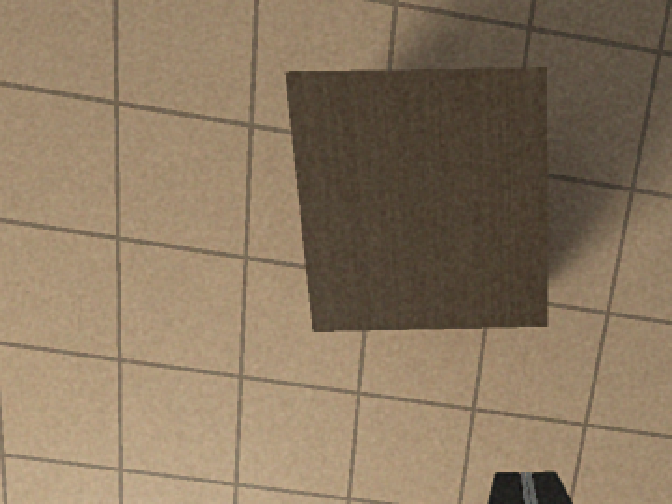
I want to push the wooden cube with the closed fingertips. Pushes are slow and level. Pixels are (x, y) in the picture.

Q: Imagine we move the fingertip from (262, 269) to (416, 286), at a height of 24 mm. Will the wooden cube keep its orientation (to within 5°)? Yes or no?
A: No
